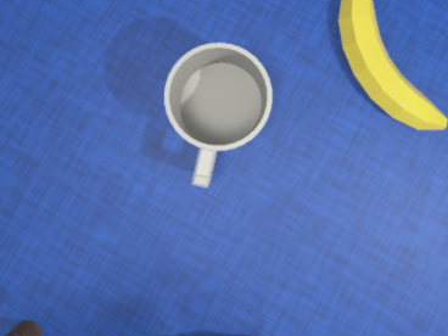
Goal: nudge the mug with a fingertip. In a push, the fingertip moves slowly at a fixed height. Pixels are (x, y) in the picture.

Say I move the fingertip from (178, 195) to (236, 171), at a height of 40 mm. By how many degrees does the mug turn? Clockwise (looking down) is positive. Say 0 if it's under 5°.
-24

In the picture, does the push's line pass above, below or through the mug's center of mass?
Below it

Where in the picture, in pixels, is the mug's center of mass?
(218, 107)

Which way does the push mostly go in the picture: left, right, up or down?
right
